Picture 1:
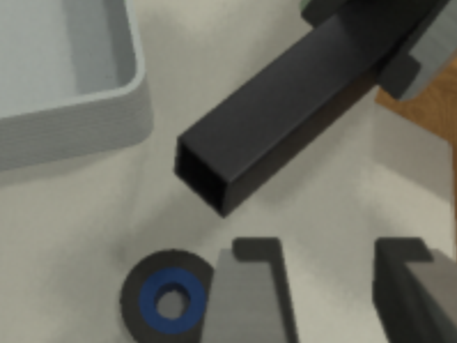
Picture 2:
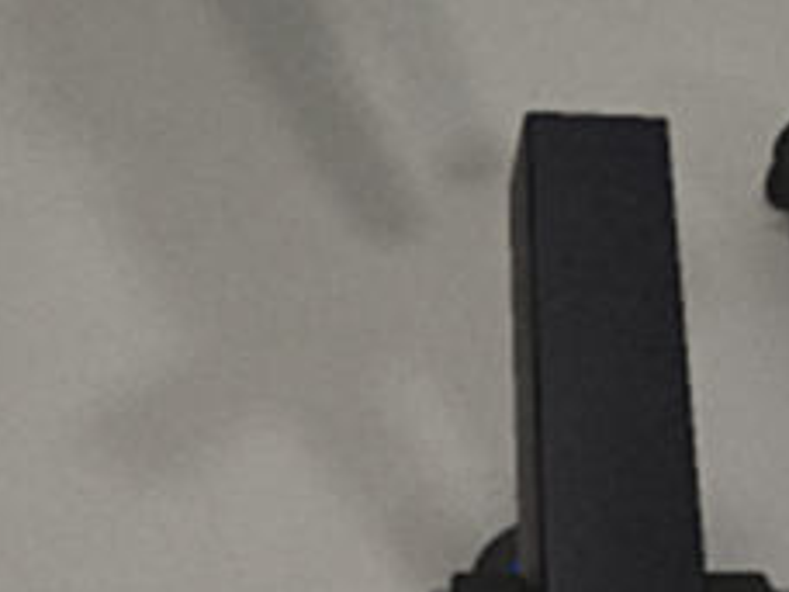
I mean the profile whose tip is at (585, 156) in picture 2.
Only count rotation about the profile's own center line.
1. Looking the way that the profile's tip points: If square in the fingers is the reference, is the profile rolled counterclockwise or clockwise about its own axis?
Clockwise
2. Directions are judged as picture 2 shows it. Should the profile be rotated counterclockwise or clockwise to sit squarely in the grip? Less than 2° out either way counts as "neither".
Counterclockwise
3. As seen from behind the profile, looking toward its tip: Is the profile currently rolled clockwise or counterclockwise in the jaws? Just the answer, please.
Clockwise
